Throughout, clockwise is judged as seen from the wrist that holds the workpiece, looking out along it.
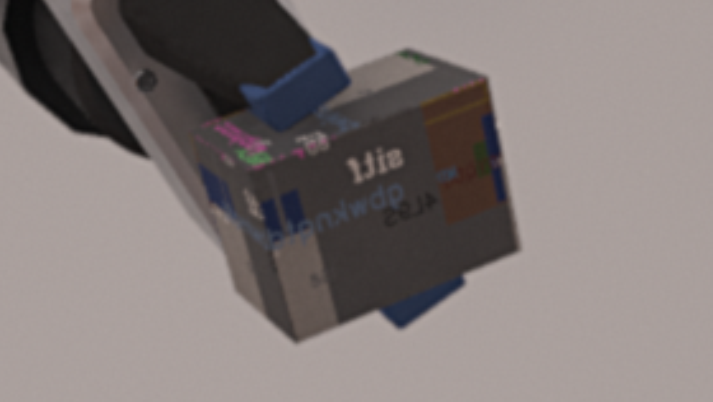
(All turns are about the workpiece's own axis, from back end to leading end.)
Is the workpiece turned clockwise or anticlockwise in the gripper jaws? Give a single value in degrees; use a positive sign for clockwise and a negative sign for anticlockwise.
-16
